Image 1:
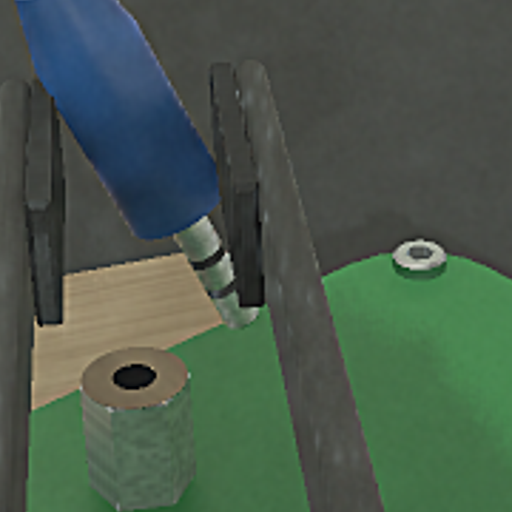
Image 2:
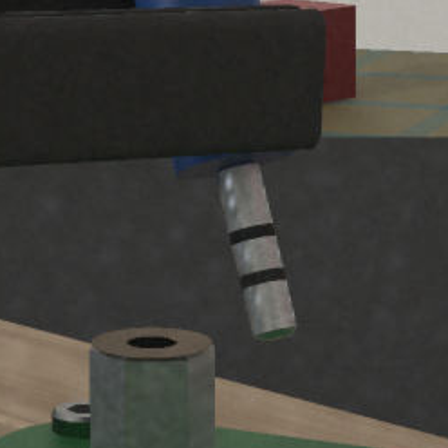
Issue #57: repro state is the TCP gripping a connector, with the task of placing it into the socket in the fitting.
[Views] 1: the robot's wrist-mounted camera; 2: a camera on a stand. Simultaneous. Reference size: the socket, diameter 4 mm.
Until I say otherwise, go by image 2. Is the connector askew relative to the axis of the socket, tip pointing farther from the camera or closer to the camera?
Closer

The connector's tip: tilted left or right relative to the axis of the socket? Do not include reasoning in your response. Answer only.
Right

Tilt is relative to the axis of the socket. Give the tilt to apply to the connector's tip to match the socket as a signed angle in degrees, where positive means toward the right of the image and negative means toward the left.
-13°

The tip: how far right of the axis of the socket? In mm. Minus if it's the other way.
10

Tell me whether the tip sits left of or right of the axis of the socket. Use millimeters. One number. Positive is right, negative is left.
10

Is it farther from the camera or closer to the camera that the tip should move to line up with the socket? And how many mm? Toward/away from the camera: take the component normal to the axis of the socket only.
6 mm farther

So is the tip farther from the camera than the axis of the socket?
No
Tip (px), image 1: (244, 320)
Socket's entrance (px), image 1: (134, 377)
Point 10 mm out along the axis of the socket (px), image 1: (126, 283)
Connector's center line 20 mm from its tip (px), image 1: (147, 152)
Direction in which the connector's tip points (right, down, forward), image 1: [0.44, 0.80, 0.40]
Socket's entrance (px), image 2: (151, 342)
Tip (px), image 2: (276, 338)
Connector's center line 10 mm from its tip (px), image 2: (247, 212)
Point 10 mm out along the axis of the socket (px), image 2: (150, 220)
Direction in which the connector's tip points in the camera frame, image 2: [0.21, 0.96, -0.17]
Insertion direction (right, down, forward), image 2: [0.02, 0.98, 0.18]
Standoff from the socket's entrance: 2 mm
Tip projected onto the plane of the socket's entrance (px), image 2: (276, 363)
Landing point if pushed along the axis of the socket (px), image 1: (245, 338)

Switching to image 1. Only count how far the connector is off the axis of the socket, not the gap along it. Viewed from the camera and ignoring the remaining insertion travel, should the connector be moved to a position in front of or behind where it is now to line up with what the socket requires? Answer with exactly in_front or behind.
in_front
